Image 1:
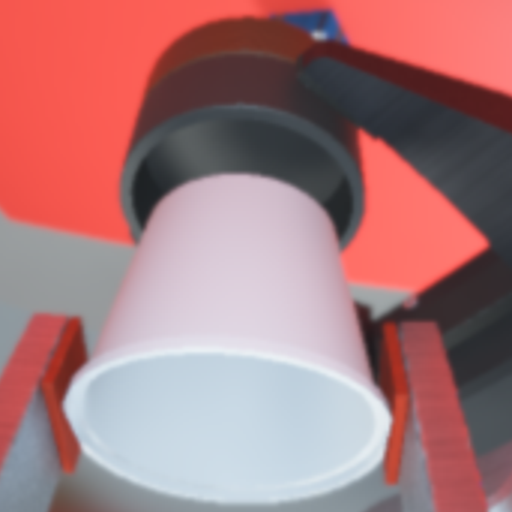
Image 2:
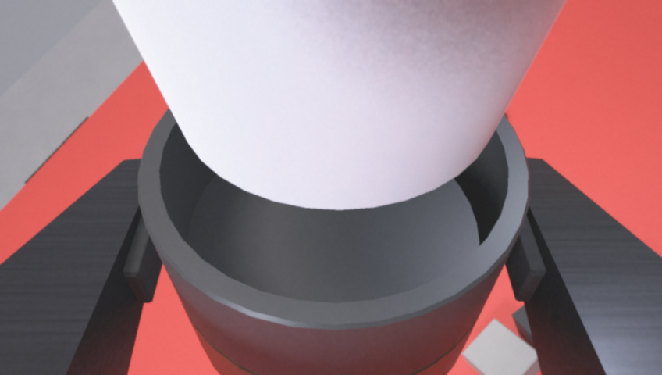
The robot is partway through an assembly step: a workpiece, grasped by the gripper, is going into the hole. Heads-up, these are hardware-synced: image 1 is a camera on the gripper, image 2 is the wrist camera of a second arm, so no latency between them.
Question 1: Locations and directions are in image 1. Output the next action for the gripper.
It's lined up and straight, so push it straight in.
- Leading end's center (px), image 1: [241, 245]
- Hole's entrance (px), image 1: [241, 208]
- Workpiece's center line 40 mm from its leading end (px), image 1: [227, 429]
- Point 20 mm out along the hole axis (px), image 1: [235, 283]
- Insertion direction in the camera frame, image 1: [0.00, -0.57, 0.82]
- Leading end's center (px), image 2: [337, 87]
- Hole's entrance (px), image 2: [333, 148]
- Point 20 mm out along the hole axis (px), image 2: [334, 9]
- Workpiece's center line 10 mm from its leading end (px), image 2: [338, 8]
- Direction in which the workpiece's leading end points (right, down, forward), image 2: [0.00, 0.66, 0.76]
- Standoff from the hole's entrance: 10.4 mm
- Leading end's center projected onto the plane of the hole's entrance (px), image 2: [336, 150]
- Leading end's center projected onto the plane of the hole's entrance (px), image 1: [244, 208]
